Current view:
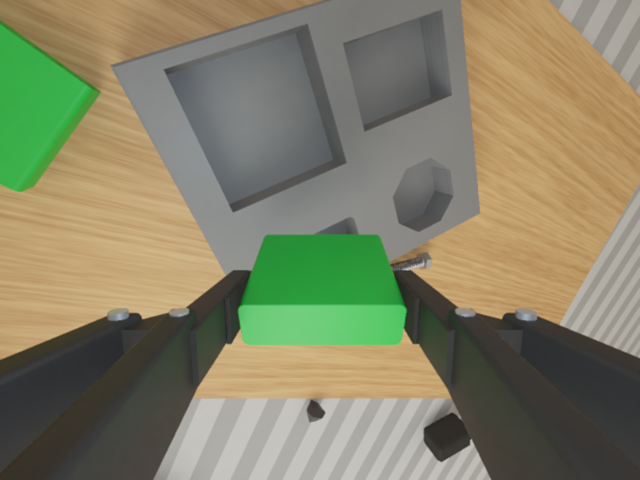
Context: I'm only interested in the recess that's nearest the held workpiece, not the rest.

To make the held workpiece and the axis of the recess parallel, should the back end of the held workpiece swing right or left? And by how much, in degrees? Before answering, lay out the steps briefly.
Leading end at [322, 251]
50 mm back along its center line: [322, 319]
If it were straight, that would be at [373, 300]
The difference has a component of 47.7 px left
At about 2.58 px/mm, that's 47.7 / 2.58 = 18.5 mm
Its back end leans asin(18.5 / 50) = 22° that way, so its leading end points right
So: 22 degrees right

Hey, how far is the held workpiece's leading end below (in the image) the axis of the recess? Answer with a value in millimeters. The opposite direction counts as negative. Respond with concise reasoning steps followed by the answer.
Leading end at [322, 251], recess at [315, 249]
Gap along the axis ≈ 31.2 mm
Pushed straight in, it lands at [302, 232]
Its miss has a component of 19.5 px up in the image
Scale that way ≈ 1.58 px/mm
Offset = 19.5 / 1.58 = 12.3 mm
So: -12.3

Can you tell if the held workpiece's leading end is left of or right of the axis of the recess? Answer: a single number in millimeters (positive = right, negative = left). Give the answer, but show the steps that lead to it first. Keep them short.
Leading end at [322, 251], recess at [315, 249]
Gap along the axis ≈ 31.2 mm
Pushed straight in, it lands at [302, 232]
Its miss has a component of 13.6 px left
Scale that way ≈ 1.61 px/mm
Offset = 13.6 / 1.61 = 8.4 mm
So: -8.4

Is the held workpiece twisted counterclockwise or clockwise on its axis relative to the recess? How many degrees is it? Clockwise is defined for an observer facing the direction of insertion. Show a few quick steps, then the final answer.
Across its leading end, its midline runs from [264, 251] to [379, 251]
Matched to the recess, that would run from [268, 266] to [378, 235]
So it's rolled about 18° clockwise
So: 18 degrees clockwise

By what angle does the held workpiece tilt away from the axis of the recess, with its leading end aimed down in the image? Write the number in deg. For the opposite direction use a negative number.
-7

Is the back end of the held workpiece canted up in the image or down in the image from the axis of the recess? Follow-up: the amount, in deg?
7 degrees down

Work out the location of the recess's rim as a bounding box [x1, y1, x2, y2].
[264, 215, 361, 285]

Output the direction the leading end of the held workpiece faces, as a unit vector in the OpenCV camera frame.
[0.00, -0.46, 0.89]

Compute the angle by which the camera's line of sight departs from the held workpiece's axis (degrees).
29
